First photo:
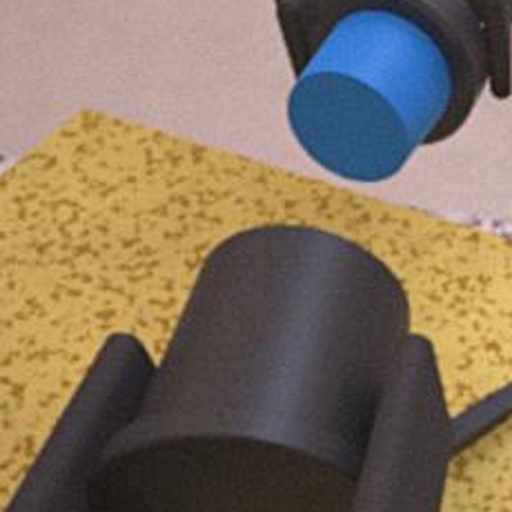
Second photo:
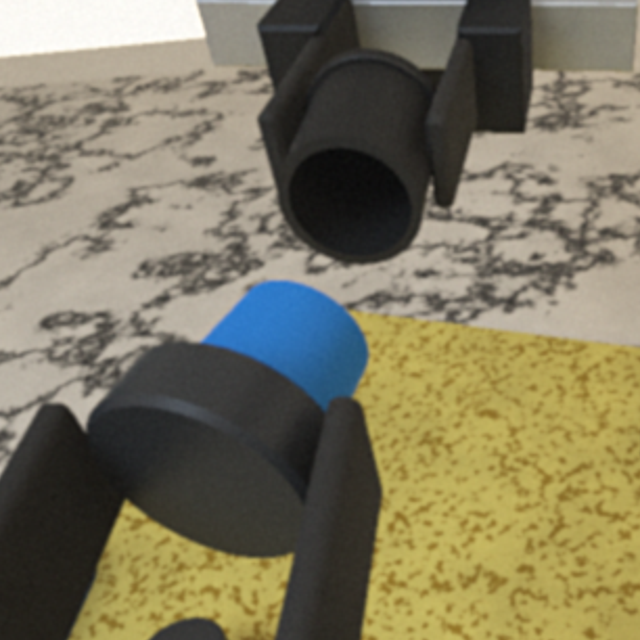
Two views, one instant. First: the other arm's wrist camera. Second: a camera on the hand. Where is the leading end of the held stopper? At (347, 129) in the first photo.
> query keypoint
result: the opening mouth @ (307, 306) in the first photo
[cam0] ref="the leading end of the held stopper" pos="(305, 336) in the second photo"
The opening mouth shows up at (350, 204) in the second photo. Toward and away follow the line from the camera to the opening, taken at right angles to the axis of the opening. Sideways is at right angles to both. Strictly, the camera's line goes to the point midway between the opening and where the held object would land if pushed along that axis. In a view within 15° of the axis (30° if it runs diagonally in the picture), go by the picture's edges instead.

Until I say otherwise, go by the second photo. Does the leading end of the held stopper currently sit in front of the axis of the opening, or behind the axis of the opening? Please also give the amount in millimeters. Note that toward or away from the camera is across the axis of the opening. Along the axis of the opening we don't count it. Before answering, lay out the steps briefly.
The second photo: leading end at (305, 336), opening at (350, 204)
The first photo: leading end at (347, 129), opening at (307, 306)
Let g be the gap along the axis, d the offset away from the second photo's camera, and s the offset to the right in the second photo
s ≈ -0.5 mm
In the second photo it looks 20.3 mm out along the axis: 0.56 g + 0.83 d = 20.3
In the first photo it looks 29.2 mm out along the axis: 0.7 g - 0.45 d - 0.56 s = 29.2
Solving: g = 39.8 mm, d = -2.4 mm
Answer: 2.4 mm in front
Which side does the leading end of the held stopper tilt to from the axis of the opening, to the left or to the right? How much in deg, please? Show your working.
Leading end at (305, 336)
30 mm back along its center line: (200, 489)
If it were straight, that would be at (253, 494)
The difference has a component of 53.2 px to the left
At about 8.55 px/mm, that's 53.2 / 8.55 = 6.2 mm
Its back end leans asin(6.2 / 30) = 12° that way, so its leading end points to the right
Answer: 12° right
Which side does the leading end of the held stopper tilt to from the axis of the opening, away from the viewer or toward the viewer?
Toward
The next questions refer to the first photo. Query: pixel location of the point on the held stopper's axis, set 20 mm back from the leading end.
(391, 70)
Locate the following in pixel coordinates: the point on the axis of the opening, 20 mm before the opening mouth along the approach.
(333, 214)
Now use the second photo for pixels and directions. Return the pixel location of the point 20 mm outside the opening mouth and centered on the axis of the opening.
(329, 269)
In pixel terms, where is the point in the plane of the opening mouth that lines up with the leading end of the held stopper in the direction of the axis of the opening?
(351, 194)
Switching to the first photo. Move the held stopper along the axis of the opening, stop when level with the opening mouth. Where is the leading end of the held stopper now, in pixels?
(298, 293)
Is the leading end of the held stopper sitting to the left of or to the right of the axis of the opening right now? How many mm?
1.5 mm left
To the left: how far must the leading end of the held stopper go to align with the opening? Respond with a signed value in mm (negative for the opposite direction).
-1.5
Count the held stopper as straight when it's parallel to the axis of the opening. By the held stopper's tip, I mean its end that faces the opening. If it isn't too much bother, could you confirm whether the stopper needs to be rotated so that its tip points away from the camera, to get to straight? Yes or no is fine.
No
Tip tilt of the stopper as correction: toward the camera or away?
As correction, the tip should be tilted 6° toward the camera.
